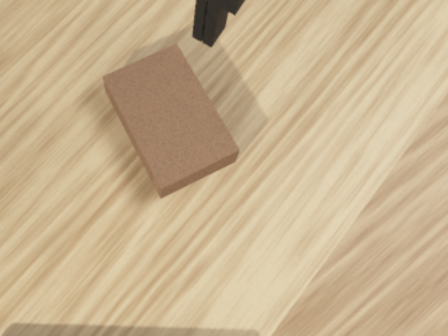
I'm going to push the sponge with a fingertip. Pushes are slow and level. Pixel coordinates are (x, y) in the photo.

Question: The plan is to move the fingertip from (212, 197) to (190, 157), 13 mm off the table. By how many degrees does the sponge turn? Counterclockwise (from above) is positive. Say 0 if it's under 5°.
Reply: 0
